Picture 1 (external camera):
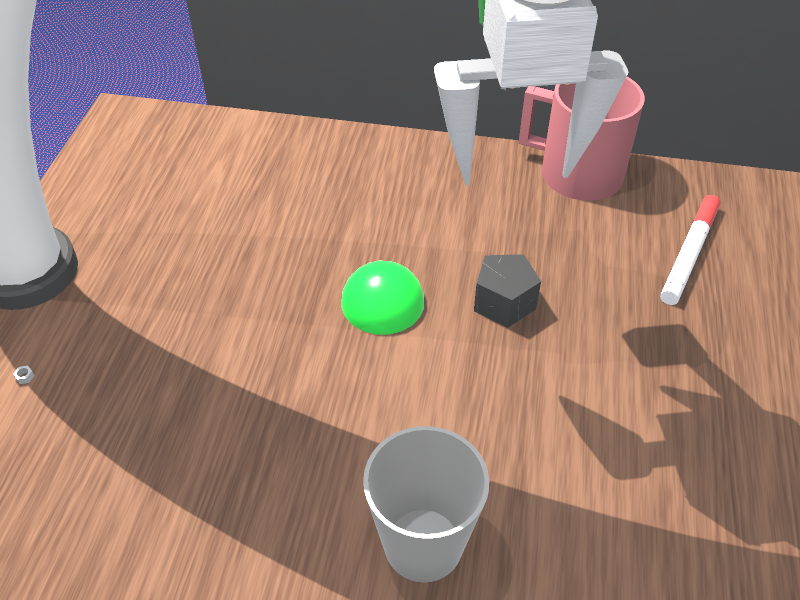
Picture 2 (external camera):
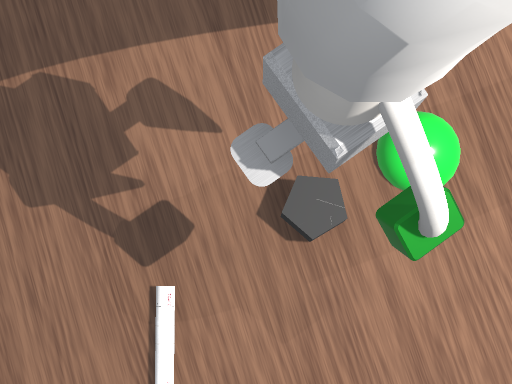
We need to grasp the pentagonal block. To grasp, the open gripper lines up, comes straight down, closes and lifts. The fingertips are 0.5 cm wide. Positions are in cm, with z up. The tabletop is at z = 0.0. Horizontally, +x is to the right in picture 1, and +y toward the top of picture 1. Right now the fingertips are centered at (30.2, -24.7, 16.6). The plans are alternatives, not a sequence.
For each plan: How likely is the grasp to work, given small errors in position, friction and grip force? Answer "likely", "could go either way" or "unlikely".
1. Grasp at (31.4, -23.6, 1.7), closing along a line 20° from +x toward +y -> could go either way
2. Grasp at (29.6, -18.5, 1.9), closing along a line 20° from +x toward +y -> unlikely
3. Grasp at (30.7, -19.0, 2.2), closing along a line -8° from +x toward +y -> unlikely
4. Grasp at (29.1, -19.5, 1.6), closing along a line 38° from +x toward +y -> unlikely
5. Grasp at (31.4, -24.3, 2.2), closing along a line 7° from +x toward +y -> unlikely
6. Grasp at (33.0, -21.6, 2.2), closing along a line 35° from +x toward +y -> unlikely
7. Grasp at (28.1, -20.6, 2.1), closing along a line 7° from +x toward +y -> unlikely
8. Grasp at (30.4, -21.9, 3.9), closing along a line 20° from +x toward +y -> unlikely
